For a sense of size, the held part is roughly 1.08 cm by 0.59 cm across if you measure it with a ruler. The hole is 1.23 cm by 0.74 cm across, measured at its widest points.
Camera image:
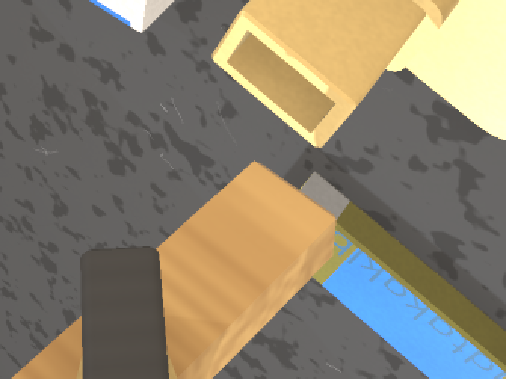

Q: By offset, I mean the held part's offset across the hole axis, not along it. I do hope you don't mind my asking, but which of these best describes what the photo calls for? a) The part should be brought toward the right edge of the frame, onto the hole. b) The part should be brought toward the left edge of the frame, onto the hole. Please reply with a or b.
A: b

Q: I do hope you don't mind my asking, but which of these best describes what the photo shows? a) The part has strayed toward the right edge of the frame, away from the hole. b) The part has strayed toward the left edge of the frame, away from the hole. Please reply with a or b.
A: a

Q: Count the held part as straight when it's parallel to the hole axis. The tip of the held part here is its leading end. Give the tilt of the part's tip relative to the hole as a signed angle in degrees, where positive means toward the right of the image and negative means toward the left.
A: +8°

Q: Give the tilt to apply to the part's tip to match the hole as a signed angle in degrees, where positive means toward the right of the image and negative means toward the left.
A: -8°

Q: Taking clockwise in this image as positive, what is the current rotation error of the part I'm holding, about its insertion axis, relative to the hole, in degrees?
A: -22°
